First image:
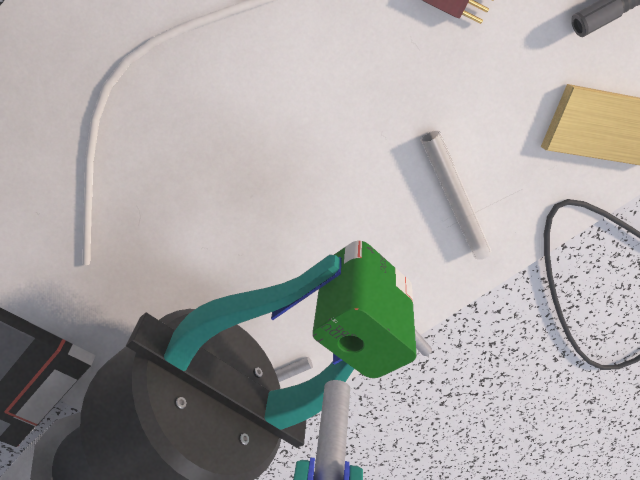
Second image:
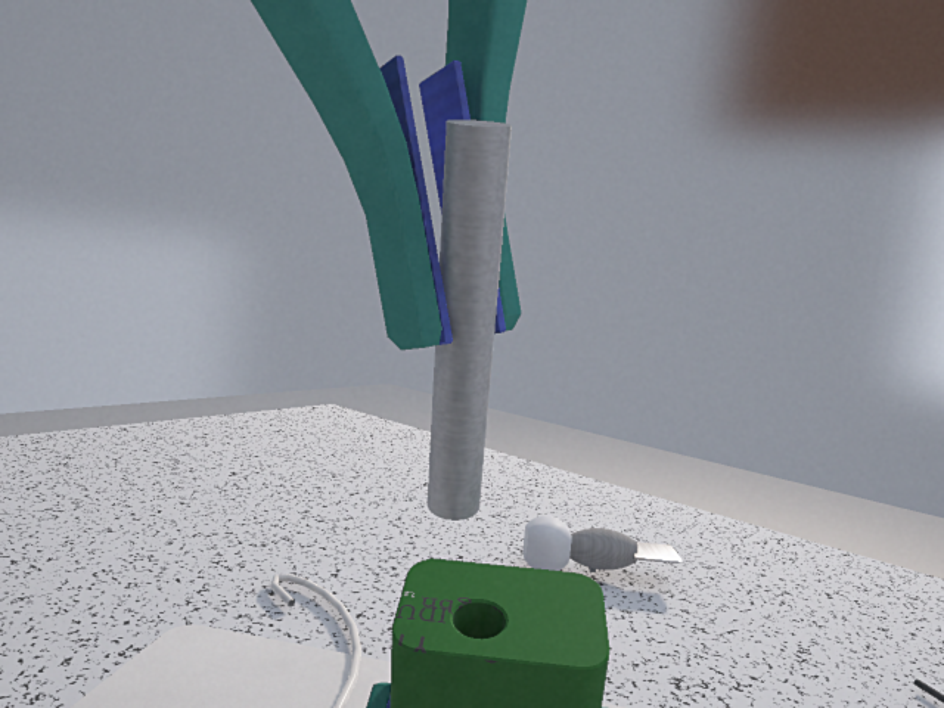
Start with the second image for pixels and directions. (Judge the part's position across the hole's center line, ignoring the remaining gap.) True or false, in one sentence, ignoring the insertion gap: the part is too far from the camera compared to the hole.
True, it is too far from the camera.
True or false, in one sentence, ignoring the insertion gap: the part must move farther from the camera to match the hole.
False, it must not move farther from the camera.
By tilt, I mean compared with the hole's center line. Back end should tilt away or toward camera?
away
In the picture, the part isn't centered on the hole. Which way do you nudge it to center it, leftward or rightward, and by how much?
Rightward, 4.9 mm
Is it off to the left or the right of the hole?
left
